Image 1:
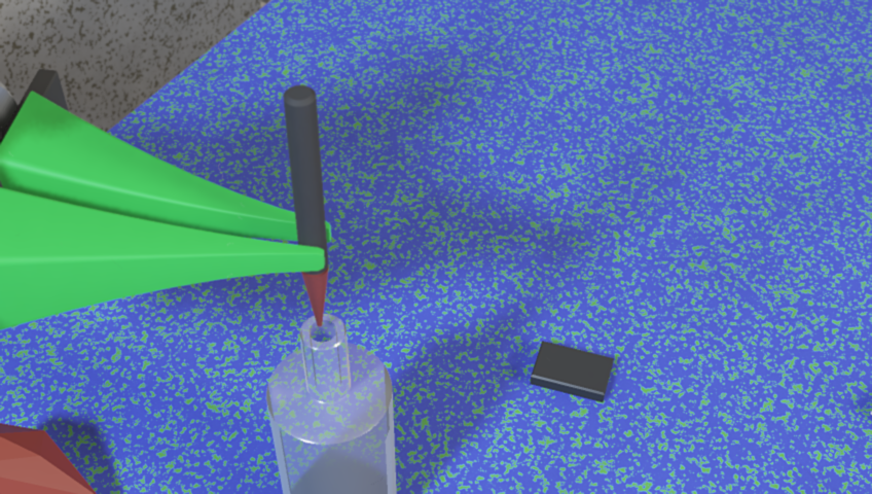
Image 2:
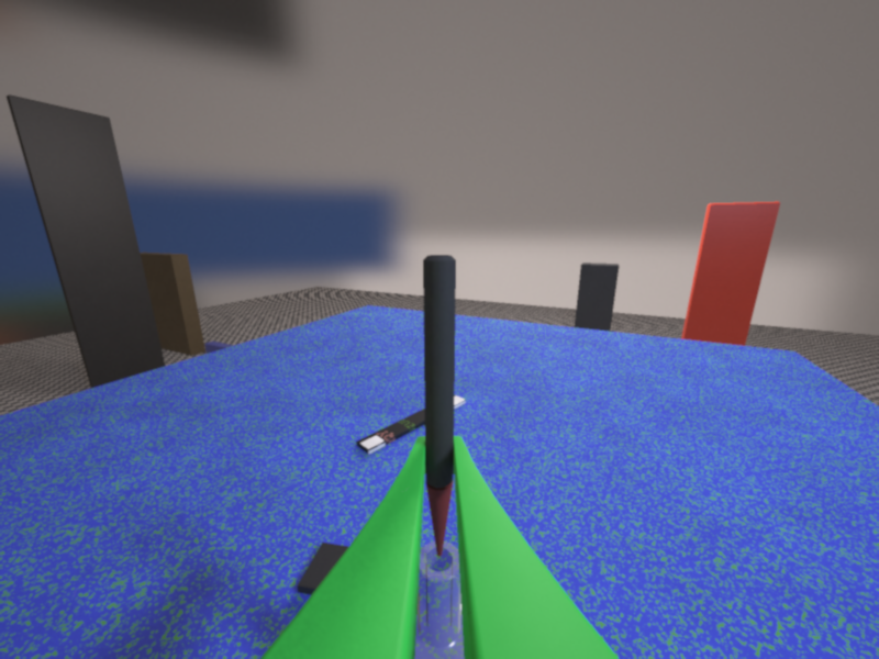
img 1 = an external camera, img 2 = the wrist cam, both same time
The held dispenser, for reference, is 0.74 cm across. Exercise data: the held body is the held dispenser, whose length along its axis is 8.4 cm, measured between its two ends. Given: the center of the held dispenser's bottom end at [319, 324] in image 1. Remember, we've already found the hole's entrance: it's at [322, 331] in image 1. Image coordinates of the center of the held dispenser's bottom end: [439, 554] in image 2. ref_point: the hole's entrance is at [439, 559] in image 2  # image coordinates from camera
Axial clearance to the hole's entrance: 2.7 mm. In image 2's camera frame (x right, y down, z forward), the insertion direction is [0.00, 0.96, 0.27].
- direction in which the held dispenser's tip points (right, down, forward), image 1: [-0.02, 0.67, 0.74]
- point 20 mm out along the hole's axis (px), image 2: [439, 502]
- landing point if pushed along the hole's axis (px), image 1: [320, 330]
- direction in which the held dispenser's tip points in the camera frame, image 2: [0.00, 0.97, 0.25]
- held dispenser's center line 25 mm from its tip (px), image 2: [439, 479]

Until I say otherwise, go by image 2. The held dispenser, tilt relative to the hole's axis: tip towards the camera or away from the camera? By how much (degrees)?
1 deg towards
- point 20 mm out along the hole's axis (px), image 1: [317, 284]
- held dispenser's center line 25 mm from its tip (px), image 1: [314, 265]

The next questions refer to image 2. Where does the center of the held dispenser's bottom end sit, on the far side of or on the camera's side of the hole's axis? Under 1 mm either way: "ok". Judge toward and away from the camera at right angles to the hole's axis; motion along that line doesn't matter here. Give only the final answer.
ok

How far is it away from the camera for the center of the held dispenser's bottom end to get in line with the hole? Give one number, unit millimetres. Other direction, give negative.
1
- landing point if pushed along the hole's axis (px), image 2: [439, 561]
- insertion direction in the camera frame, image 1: [0.00, 0.68, 0.74]

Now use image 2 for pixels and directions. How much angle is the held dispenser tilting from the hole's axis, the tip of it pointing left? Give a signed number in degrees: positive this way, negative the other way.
0
